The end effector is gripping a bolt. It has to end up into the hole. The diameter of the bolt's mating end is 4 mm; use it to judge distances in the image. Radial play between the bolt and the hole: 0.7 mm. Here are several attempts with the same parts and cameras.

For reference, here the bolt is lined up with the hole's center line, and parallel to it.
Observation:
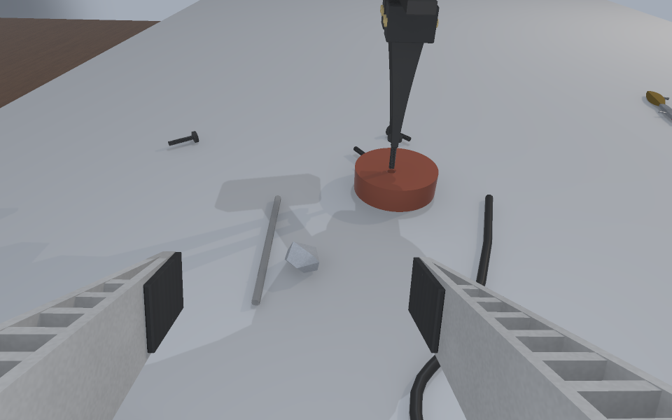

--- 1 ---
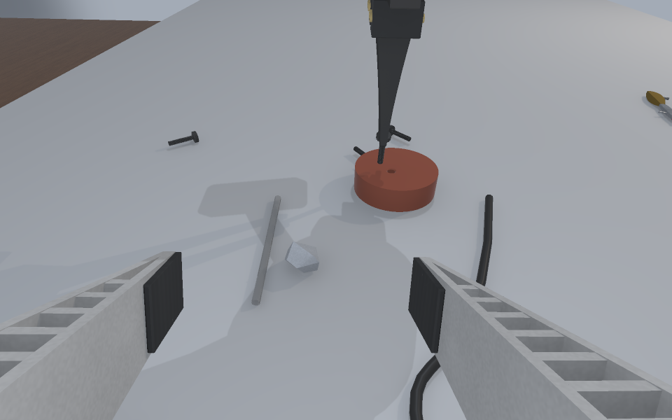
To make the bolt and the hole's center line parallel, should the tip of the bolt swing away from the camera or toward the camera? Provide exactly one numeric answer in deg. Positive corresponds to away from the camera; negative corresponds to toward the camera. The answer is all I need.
-12
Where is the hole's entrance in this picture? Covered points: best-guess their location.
[391, 170]

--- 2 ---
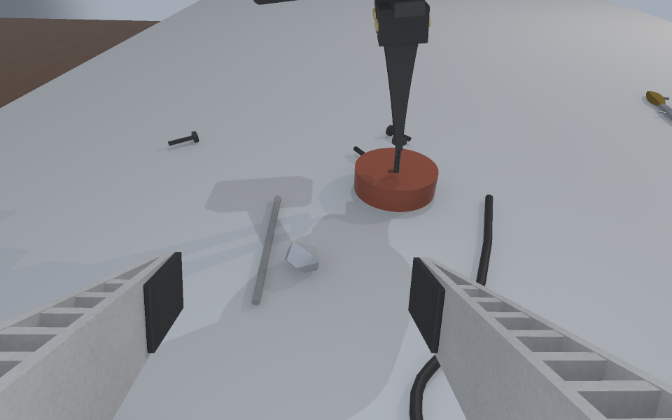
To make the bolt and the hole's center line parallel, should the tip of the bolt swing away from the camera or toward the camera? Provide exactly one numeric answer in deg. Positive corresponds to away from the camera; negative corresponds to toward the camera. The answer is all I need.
5
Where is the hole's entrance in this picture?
[391, 170]

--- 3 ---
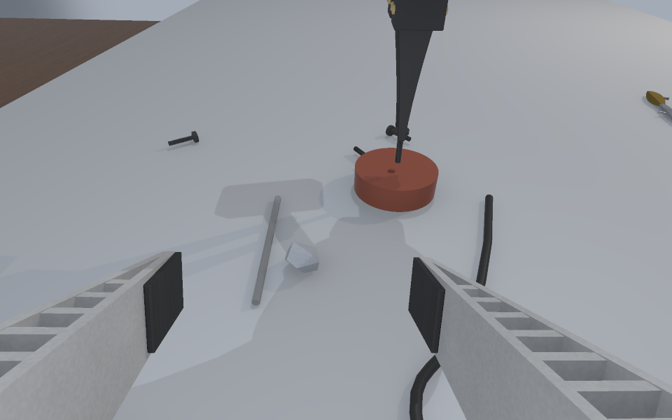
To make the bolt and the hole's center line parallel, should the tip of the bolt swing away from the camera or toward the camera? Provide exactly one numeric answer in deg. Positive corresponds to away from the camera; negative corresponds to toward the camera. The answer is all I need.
0
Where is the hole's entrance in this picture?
[391, 170]

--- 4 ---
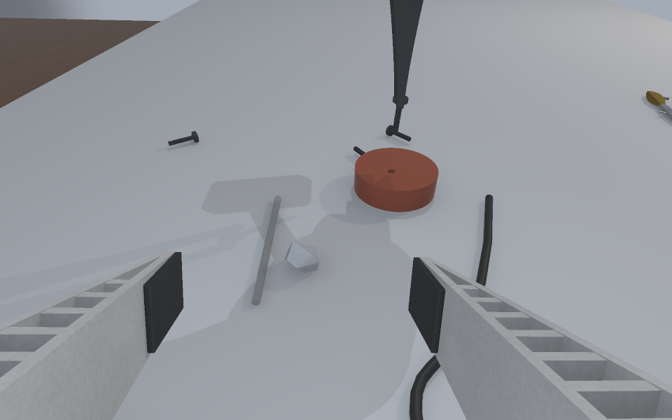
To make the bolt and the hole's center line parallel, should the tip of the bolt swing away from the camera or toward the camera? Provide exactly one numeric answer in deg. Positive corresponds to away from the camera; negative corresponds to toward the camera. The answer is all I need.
-2
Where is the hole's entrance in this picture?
[391, 170]

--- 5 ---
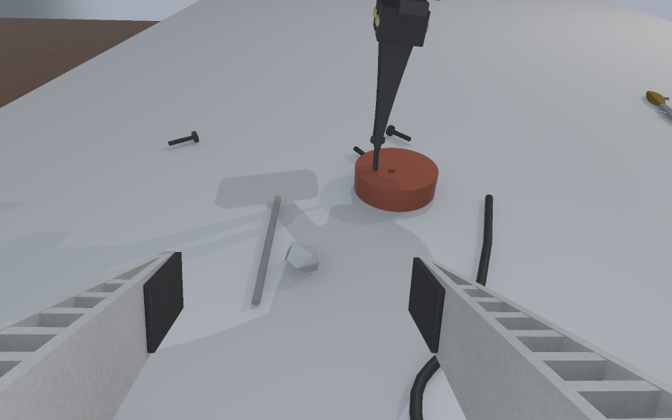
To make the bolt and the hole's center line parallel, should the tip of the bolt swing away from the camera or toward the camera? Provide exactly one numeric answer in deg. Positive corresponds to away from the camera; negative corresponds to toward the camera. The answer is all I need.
4
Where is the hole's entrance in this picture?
[391, 170]

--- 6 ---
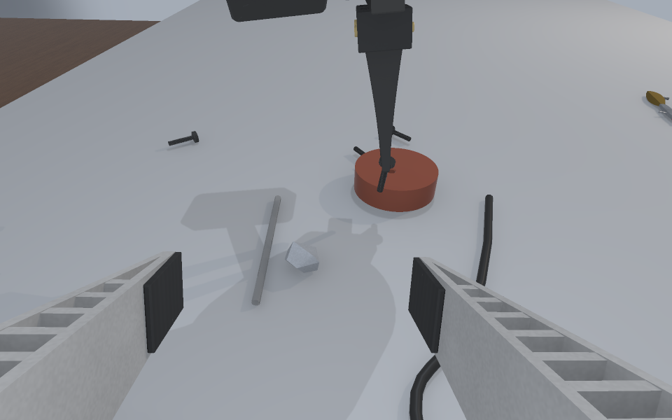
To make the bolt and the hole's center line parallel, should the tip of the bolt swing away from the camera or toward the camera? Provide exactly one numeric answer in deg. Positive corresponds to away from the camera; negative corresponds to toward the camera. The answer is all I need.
-6
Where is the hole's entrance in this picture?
[391, 170]
